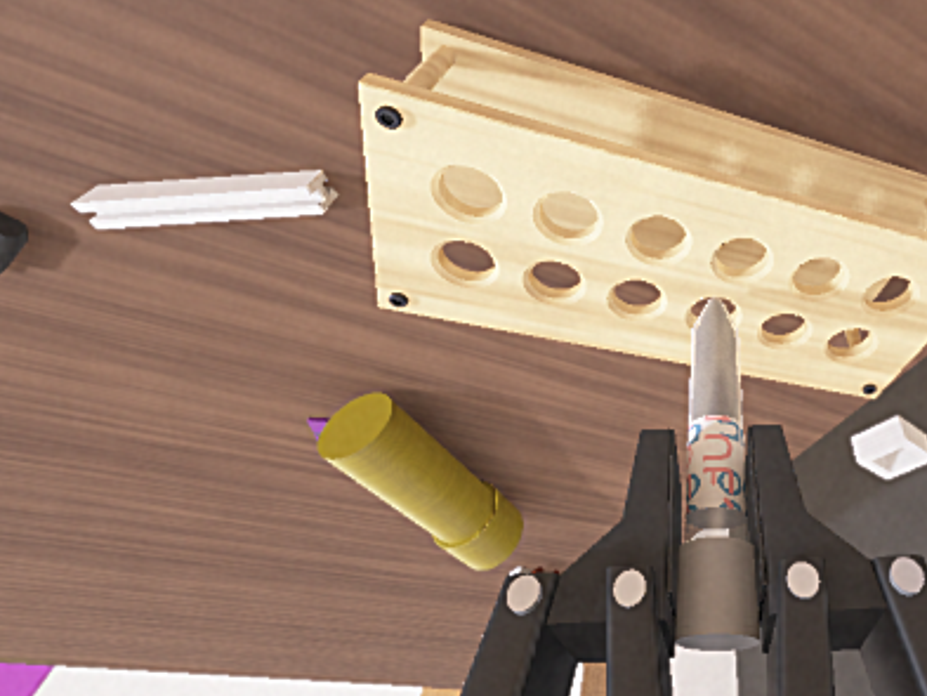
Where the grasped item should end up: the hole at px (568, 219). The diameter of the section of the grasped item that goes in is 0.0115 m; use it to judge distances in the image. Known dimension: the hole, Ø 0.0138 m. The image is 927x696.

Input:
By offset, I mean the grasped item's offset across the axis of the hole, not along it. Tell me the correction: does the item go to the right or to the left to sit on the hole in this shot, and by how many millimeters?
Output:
To the left, 37.7 millimeters
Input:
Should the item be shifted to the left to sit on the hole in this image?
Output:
Yes
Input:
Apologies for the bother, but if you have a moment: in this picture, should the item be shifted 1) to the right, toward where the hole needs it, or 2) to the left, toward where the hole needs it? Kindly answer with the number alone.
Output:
2
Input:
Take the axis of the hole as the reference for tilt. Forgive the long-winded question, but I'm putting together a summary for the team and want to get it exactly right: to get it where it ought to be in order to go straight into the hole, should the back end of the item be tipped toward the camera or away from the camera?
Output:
Toward
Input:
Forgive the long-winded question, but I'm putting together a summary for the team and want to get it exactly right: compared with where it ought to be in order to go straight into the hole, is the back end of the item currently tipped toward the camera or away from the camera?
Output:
Away
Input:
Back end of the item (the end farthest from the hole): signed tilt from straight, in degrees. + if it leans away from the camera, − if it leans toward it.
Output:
3.1°
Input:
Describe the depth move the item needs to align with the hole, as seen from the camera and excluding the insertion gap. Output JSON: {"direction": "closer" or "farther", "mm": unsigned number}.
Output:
{"direction": "closer", "mm": 18.1}
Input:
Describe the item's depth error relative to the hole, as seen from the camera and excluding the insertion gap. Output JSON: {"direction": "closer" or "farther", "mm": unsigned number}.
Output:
{"direction": "farther", "mm": 18.1}
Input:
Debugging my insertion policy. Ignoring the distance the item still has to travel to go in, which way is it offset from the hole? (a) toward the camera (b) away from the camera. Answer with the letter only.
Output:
b
